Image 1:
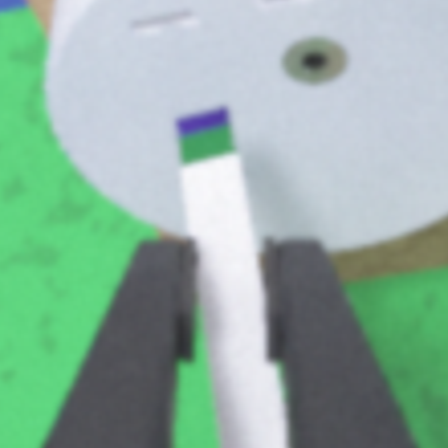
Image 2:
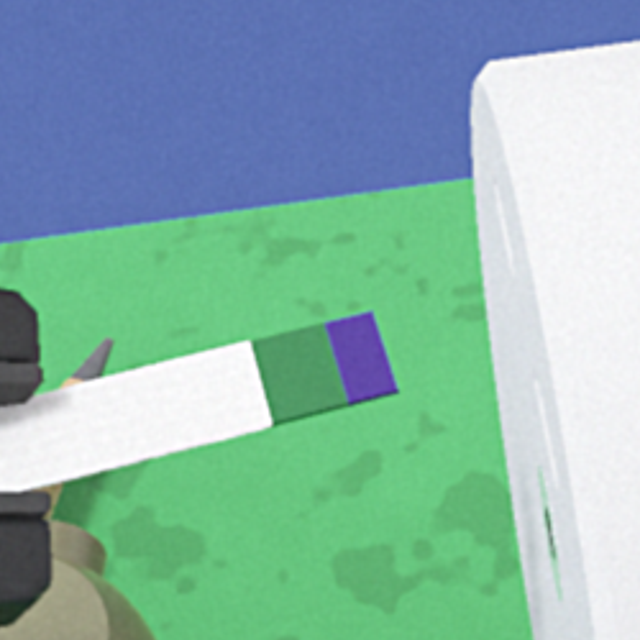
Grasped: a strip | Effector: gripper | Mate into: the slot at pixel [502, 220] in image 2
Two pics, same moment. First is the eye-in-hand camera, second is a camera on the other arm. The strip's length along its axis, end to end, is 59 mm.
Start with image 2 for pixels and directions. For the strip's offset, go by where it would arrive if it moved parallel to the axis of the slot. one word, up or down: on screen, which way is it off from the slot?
down
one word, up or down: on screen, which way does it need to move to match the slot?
up
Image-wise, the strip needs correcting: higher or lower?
Higher
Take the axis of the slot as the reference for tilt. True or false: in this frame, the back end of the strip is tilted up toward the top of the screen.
False
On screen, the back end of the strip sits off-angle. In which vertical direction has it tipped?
Down
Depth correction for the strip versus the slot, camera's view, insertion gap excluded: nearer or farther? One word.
nearer
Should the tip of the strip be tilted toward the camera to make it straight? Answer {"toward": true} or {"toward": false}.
{"toward": true}
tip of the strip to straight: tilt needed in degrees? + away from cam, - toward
-7°
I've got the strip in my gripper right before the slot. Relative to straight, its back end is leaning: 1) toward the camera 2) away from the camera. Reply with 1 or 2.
1
